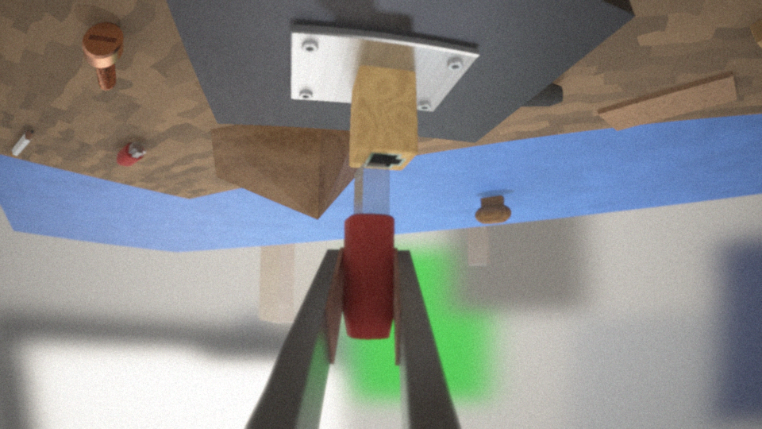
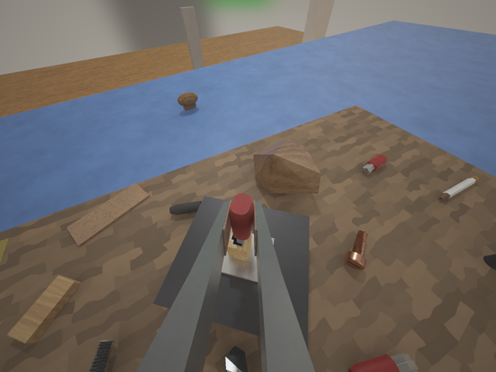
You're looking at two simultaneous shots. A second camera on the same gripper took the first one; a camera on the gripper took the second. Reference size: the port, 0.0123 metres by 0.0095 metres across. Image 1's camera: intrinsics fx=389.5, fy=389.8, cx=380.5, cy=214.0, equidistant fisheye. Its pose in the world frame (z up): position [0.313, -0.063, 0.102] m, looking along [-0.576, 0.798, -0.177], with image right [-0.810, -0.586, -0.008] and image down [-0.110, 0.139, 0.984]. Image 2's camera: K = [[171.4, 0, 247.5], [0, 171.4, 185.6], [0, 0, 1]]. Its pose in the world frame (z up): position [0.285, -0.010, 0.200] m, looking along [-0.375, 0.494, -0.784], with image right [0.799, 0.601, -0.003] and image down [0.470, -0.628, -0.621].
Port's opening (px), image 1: (381, 160)
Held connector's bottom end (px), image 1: (369, 168)
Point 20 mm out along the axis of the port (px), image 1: (381, 226)
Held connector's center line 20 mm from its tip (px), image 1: (368, 235)
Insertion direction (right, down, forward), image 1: [0.01, -0.98, 0.18]
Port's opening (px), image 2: (239, 237)
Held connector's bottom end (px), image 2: (243, 236)
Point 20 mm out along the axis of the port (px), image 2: (237, 226)
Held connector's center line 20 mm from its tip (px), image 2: (242, 225)
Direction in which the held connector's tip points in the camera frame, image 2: [0.00, 0.62, 0.78]
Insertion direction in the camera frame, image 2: [0.00, 0.62, 0.78]
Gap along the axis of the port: 0.003 m
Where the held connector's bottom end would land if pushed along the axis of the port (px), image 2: (243, 238)
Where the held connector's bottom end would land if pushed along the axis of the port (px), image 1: (369, 160)
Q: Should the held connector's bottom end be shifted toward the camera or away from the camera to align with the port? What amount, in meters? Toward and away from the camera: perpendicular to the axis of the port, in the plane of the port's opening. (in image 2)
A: Away, 0.001 m
